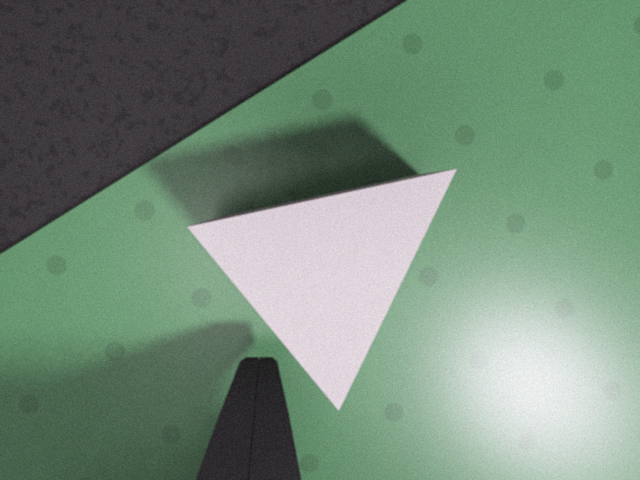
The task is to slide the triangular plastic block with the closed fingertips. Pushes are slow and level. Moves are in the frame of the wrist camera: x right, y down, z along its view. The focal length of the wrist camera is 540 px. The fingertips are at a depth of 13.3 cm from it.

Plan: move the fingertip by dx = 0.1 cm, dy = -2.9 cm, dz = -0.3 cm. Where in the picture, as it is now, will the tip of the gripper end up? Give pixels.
(264, 246)

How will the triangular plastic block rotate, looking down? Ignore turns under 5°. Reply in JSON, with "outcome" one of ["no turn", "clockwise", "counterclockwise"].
{"outcome": "clockwise"}
